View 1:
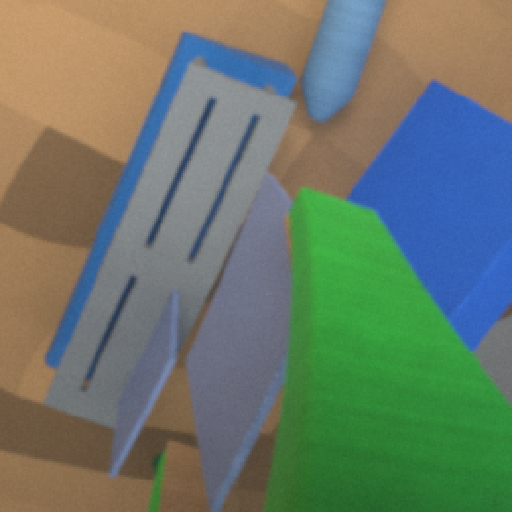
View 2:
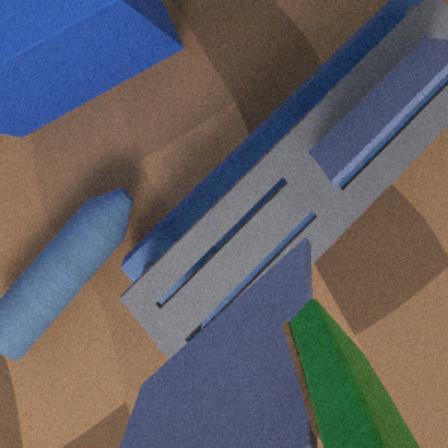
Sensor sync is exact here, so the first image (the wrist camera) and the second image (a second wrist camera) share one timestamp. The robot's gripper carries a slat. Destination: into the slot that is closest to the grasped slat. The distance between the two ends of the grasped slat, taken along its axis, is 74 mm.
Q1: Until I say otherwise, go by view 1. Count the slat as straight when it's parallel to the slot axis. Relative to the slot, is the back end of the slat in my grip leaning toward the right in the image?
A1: Yes

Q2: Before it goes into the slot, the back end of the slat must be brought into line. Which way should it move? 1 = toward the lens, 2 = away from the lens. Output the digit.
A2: 2
